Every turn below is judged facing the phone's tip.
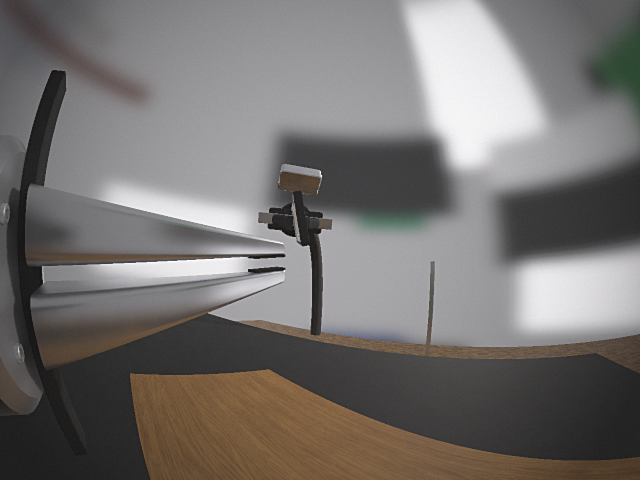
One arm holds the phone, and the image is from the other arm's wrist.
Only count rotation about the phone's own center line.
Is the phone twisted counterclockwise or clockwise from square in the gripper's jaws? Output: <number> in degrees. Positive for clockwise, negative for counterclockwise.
-14.8

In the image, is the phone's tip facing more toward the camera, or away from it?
toward

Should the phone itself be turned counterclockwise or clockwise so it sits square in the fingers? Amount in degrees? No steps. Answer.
clockwise, 14.8 degrees
